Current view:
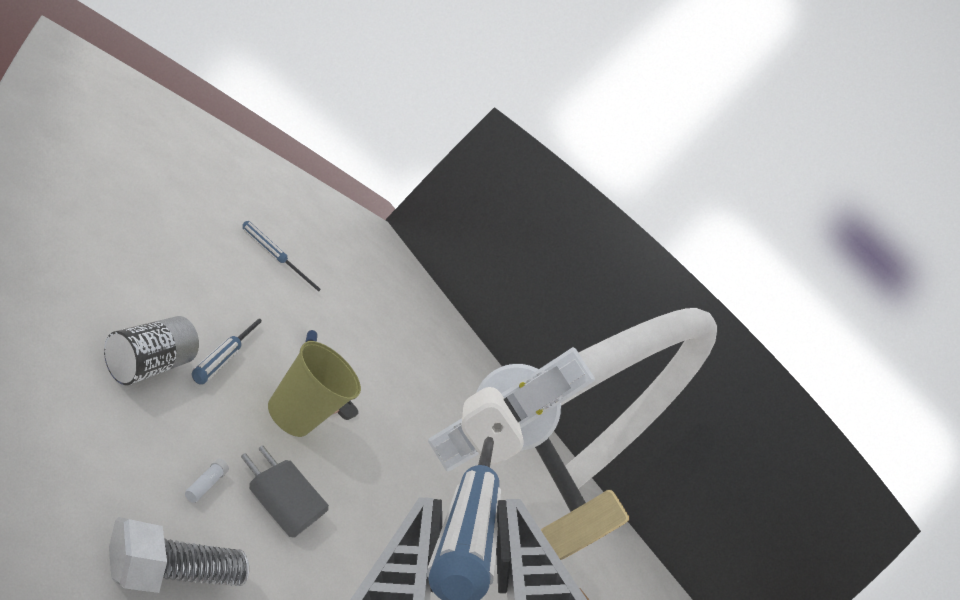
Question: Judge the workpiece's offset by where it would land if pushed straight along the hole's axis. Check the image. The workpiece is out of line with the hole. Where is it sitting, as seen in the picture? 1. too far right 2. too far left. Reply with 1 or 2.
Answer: 2

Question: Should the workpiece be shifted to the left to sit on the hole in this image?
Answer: No

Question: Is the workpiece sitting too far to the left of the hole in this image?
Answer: Yes

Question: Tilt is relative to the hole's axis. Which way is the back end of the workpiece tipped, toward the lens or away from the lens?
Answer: Toward the lens

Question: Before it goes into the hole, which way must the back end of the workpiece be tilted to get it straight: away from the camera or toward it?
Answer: The back end must be tilted 8° away from the camera.

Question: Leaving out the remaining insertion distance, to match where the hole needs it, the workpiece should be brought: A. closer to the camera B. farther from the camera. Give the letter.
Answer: A

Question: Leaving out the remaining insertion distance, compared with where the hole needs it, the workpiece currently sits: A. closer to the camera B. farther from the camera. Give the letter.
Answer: B

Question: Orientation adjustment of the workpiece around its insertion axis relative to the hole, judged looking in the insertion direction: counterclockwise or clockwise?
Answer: counterclockwise

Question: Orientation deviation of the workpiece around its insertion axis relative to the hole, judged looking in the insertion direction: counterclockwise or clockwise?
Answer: clockwise

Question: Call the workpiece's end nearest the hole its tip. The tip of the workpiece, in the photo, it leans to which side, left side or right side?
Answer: right

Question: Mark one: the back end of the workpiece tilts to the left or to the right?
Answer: left

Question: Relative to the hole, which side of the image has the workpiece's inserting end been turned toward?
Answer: Right
